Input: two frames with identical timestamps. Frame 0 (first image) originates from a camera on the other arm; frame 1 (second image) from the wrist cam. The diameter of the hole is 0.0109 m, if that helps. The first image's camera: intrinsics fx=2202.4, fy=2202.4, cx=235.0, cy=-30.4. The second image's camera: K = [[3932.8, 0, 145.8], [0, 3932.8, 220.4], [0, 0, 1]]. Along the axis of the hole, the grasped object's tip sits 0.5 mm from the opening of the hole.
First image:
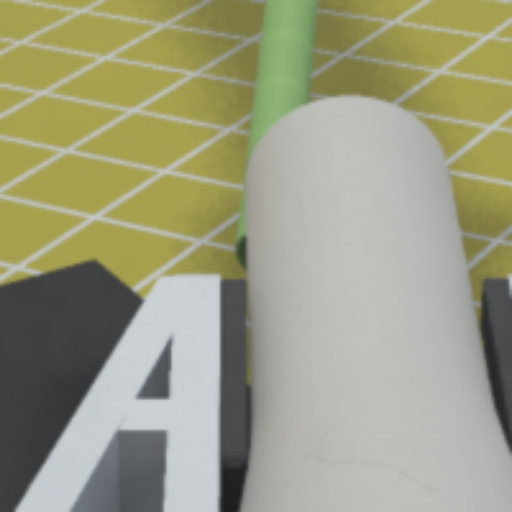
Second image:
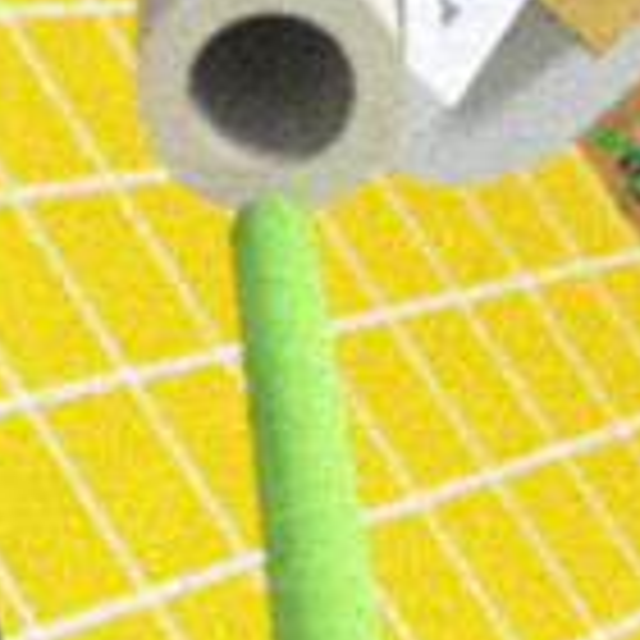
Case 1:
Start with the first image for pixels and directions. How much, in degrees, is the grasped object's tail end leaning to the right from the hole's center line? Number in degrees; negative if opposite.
6
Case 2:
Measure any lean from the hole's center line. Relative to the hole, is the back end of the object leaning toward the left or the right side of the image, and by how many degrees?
Toward the right side, 6 degrees
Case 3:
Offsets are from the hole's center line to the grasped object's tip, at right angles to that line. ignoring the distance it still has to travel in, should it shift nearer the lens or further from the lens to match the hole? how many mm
nearer the lens, 7 mm
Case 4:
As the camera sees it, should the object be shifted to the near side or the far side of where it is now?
the near side
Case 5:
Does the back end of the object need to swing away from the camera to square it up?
Yes
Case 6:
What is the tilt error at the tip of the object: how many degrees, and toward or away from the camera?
5° away from the camera
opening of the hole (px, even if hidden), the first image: [347, 185]
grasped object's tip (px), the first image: [265, 253]
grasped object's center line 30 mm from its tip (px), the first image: [285, 60]
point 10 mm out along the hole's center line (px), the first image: [340, 126]
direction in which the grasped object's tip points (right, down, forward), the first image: [-0.08, 0.52, -0.85]
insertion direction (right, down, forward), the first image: [0.01, 0.43, -0.90]
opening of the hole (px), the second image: [271, 91]
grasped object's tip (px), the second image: [269, 236]
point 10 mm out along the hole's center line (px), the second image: [276, 155]
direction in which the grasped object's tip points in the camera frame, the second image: [-0.01, -0.29, 0.96]
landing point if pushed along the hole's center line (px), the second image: [269, 232]
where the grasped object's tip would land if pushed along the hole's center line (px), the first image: [265, 256]
